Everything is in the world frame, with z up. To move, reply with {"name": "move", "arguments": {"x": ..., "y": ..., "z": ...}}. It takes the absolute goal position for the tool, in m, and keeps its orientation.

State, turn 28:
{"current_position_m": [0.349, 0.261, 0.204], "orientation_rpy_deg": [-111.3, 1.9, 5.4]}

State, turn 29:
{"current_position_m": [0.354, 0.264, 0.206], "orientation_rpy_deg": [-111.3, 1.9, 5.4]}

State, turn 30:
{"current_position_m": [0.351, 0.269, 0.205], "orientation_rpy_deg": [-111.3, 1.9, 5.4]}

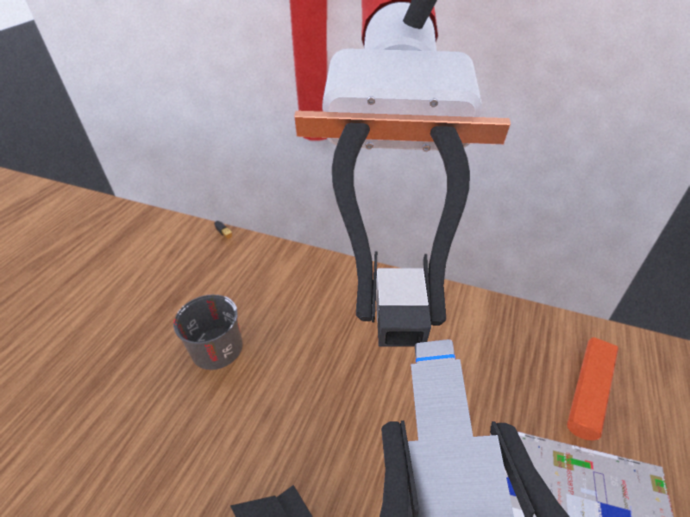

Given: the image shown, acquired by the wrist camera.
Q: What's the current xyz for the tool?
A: [0.351, 0.269, 0.205]
